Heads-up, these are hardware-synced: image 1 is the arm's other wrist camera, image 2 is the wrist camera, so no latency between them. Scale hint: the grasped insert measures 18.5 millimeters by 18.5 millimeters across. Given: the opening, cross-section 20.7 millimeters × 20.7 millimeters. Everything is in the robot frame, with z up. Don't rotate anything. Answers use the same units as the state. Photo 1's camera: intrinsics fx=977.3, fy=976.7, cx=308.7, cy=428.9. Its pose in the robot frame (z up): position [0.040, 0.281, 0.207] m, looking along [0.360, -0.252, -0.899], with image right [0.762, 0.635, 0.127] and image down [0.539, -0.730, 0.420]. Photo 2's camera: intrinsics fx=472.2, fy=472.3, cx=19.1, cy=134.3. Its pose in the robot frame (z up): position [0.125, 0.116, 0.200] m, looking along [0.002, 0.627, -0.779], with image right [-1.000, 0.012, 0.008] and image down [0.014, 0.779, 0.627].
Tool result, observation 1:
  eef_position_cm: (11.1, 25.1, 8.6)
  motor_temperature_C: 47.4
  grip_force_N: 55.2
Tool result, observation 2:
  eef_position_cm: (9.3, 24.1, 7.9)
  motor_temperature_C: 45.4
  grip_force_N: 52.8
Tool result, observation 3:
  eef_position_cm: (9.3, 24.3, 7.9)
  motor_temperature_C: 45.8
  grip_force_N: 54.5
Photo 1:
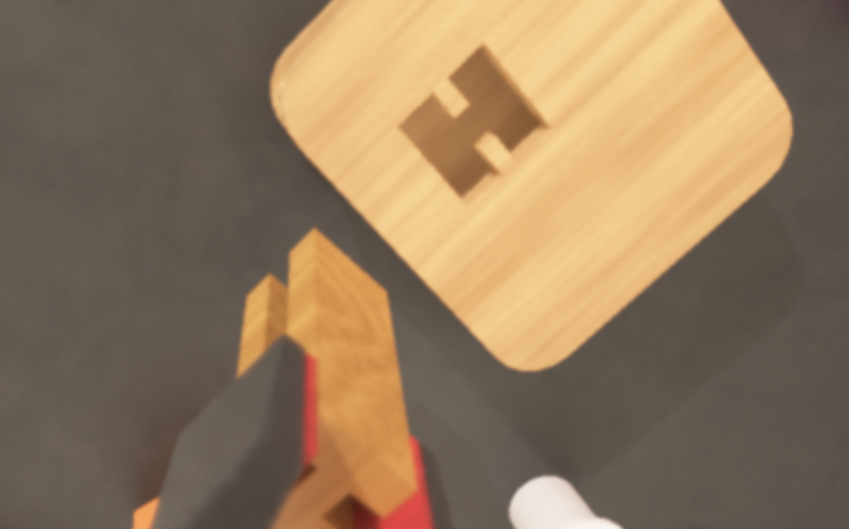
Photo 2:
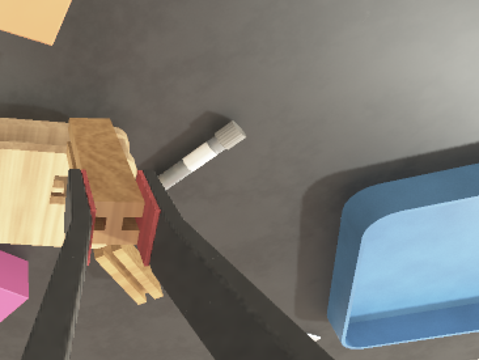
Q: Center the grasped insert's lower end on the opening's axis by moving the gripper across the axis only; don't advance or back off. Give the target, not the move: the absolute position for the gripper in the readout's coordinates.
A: (9.8, 28.5, 7.9)

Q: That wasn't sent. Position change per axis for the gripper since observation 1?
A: (-1.8, -0.8, -0.7)

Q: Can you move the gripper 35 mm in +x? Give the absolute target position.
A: (12.8, 24.3, 7.9)
